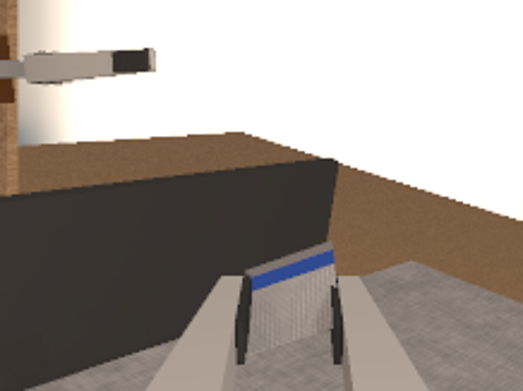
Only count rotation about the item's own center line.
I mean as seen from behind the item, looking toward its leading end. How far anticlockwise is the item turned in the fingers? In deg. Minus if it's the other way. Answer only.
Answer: 23
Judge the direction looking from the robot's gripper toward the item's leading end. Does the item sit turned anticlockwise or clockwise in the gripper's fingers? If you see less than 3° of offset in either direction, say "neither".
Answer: Anticlockwise
